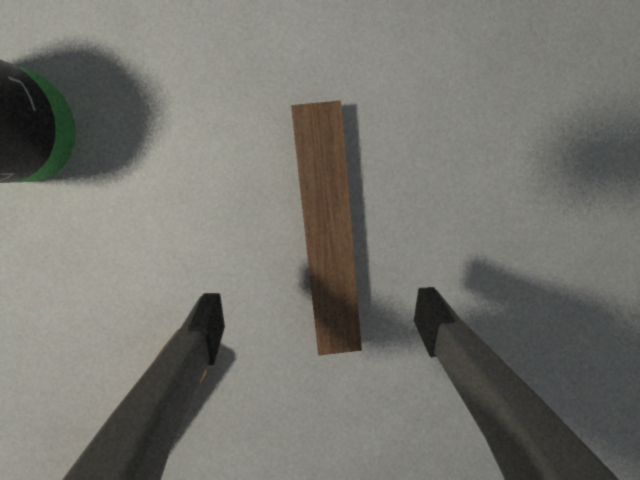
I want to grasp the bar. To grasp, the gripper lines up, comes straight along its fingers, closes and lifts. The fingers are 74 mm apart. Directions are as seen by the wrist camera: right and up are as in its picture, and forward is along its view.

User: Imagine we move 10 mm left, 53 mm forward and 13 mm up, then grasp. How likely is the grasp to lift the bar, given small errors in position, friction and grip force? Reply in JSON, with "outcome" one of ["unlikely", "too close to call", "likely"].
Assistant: {"outcome": "likely"}

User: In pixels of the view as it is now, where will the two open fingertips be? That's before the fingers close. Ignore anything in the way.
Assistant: (232, 265) and (371, 261)

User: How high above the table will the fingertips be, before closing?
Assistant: 8 mm

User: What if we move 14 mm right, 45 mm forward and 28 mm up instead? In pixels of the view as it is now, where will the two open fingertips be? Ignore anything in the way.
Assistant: (275, 238) and (419, 235)

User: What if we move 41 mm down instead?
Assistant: (223, 419) and (415, 411)

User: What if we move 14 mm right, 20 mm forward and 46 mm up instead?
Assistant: (266, 196) and (434, 193)

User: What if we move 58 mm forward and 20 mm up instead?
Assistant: (252, 252) and (387, 250)

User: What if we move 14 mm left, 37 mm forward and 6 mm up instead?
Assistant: (214, 282) and (366, 278)

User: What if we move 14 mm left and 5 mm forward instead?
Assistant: (190, 308) and (377, 302)

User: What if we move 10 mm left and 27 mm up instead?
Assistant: (197, 238) and (390, 235)
